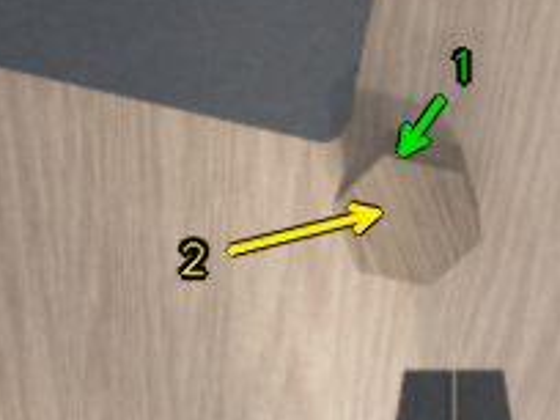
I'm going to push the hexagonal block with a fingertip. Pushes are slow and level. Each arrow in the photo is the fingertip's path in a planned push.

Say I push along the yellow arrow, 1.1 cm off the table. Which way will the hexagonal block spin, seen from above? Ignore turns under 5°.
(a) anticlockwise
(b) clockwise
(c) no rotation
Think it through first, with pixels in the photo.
The push goes from (232, 249) to (376, 213).
In the photo, it goes mostly right.
The center of mass is at (409, 207).
The push's line passes through the center of mass.
Pushing right, through the center of mass, slides it with almost no turn.
Answer: c
